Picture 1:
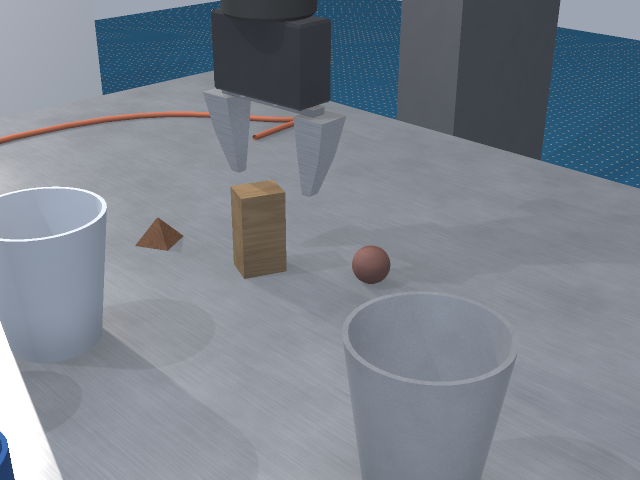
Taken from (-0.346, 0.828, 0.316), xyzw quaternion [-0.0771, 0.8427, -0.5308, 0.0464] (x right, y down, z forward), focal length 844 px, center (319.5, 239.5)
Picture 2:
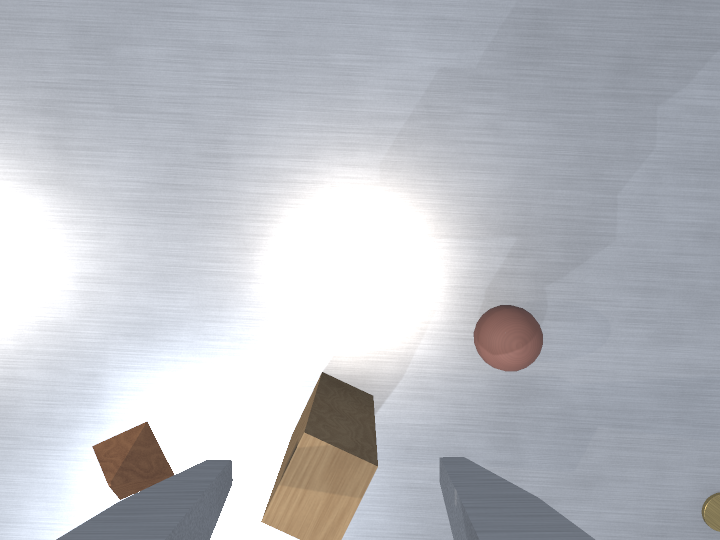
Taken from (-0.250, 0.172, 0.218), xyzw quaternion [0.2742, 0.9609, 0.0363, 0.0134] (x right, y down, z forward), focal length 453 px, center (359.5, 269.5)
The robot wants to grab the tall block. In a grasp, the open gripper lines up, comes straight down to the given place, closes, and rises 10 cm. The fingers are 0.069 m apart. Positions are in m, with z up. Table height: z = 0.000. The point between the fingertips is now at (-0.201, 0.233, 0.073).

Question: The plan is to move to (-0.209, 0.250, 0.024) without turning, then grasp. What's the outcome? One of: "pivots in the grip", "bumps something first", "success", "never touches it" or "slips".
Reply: bumps something first

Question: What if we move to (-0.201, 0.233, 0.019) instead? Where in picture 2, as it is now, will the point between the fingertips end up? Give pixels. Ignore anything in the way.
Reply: (342, 408)
